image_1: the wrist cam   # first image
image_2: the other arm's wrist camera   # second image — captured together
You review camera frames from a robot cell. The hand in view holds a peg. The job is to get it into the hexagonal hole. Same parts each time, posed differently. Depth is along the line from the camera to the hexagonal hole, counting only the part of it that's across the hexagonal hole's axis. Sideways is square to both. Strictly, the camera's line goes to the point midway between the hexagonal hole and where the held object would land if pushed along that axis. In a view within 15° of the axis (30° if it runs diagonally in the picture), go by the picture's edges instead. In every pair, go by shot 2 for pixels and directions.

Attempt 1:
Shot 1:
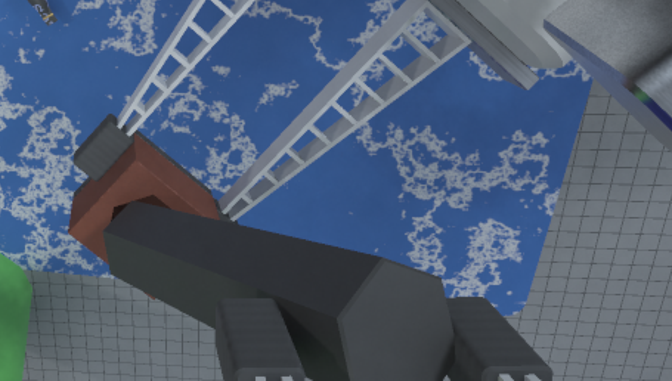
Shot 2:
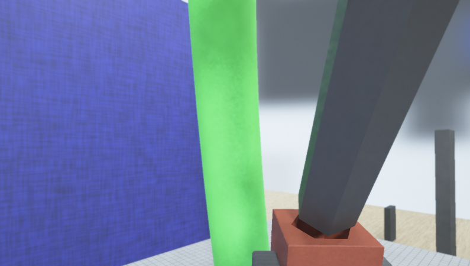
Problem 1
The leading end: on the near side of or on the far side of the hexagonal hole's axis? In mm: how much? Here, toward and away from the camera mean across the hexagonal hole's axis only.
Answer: 1.8 mm to the far side

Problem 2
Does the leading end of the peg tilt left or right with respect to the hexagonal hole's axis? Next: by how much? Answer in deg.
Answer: 7° left
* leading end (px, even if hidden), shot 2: [324, 210]
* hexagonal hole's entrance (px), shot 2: [321, 224]
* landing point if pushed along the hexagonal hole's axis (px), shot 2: [323, 223]

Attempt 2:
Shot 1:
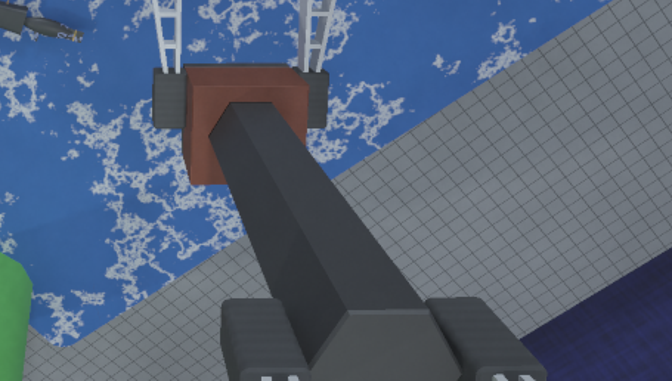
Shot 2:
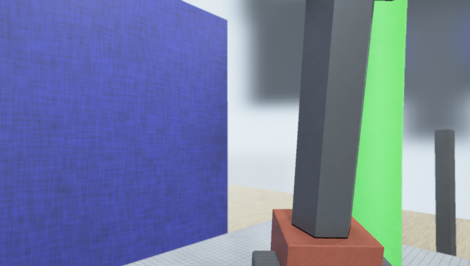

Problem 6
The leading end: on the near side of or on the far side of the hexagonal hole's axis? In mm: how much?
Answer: 0.0 mm

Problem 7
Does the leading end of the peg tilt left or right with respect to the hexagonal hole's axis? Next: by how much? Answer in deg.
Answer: 0°
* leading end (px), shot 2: [321, 224]
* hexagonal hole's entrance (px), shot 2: [321, 224]
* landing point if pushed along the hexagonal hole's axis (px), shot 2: [321, 224]
